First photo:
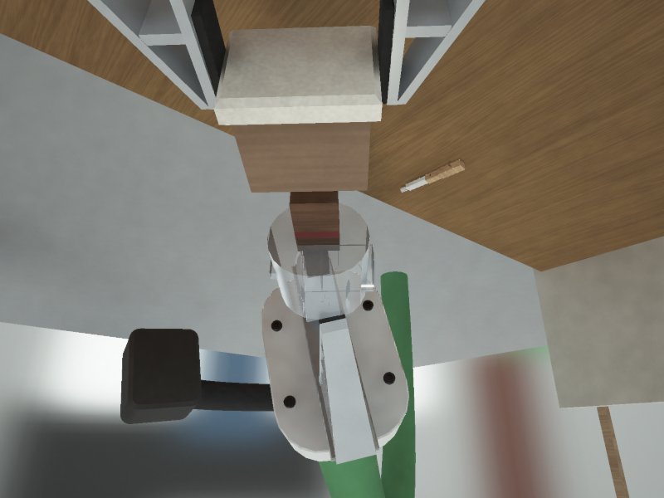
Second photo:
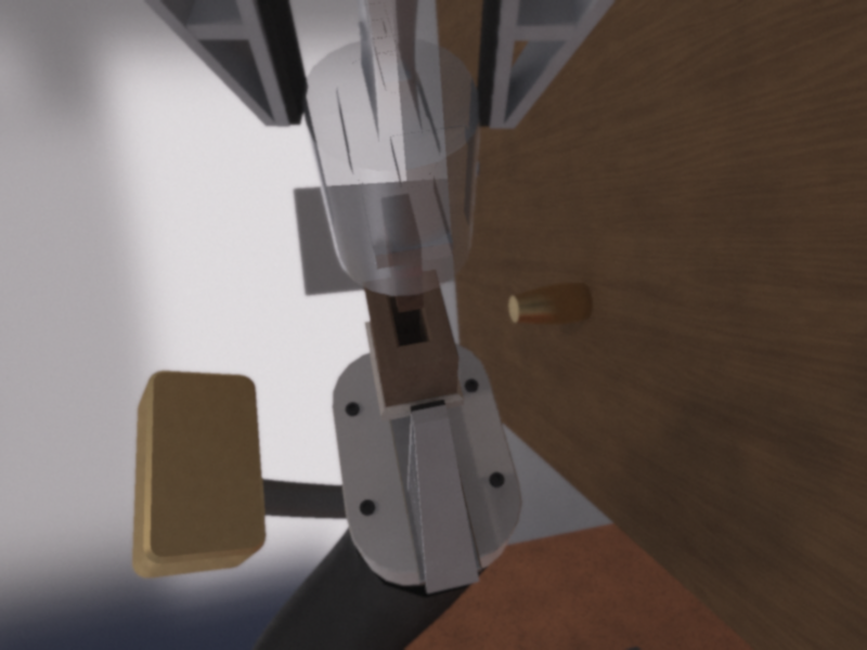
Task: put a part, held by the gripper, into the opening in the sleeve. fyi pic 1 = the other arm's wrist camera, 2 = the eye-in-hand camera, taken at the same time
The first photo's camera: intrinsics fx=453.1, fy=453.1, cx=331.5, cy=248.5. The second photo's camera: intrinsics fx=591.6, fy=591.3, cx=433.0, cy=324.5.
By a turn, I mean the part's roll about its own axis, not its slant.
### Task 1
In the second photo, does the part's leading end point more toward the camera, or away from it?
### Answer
away
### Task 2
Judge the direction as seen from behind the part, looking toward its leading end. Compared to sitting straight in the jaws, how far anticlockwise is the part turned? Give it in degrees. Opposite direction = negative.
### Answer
+13
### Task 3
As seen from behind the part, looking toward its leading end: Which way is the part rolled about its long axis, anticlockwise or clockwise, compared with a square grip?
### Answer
anticlockwise
